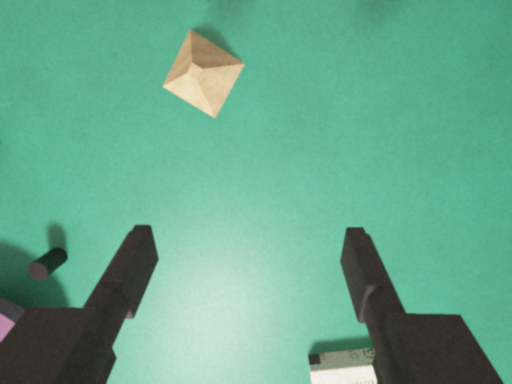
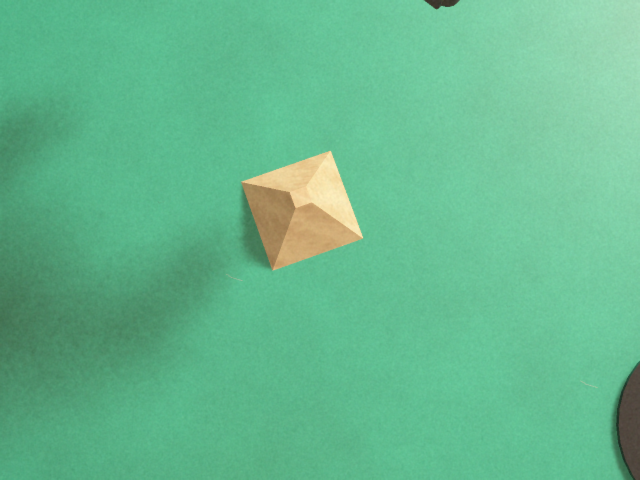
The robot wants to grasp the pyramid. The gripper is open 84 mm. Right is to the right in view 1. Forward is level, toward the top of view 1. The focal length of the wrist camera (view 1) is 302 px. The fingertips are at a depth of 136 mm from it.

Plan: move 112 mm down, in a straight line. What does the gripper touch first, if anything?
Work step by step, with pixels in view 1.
Path of the gripper's tip: [248, 243] to [255, 181]
Height above the table: 124 mm to 12 mm
Nothing is in the way.
Answer: Nothing

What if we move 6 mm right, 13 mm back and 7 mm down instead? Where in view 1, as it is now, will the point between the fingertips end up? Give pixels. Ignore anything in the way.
[262, 262]

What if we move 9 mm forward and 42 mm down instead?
[251, 197]
